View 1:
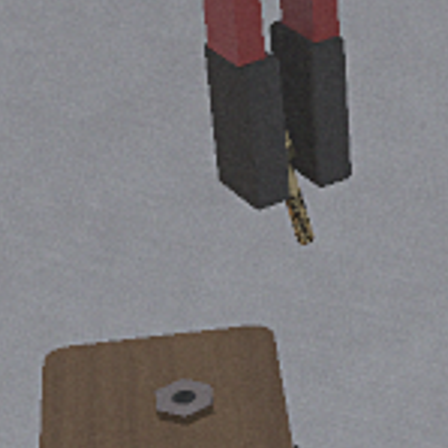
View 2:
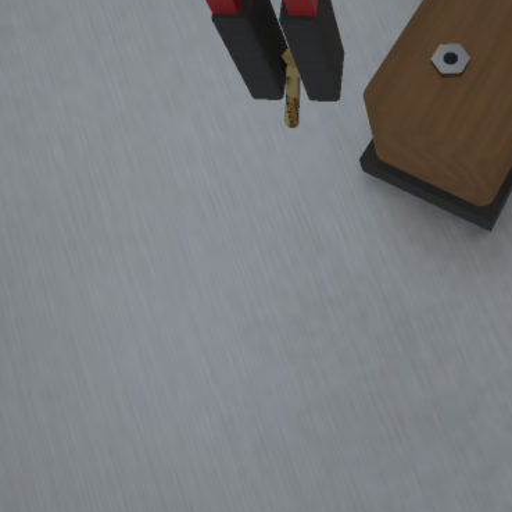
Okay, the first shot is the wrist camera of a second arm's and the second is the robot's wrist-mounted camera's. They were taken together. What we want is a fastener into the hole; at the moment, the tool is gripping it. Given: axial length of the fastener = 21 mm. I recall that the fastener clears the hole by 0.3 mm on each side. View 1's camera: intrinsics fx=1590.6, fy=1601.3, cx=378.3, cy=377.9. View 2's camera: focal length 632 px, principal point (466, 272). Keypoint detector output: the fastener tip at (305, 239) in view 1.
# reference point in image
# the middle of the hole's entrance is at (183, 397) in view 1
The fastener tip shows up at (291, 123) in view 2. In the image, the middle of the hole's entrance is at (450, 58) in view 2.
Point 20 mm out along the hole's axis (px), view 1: (168, 281)
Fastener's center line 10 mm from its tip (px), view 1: (292, 193)
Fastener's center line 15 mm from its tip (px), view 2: (293, 78)
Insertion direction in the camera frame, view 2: [-0.02, 0.31, 0.95]
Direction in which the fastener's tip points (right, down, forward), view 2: [-0.26, 0.39, 0.88]
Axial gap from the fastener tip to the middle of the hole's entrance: 4.2 mm
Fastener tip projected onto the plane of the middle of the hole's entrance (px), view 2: (296, 132)
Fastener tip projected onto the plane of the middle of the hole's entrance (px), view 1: (307, 260)
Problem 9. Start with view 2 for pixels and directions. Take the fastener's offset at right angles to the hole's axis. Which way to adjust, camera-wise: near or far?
Far.
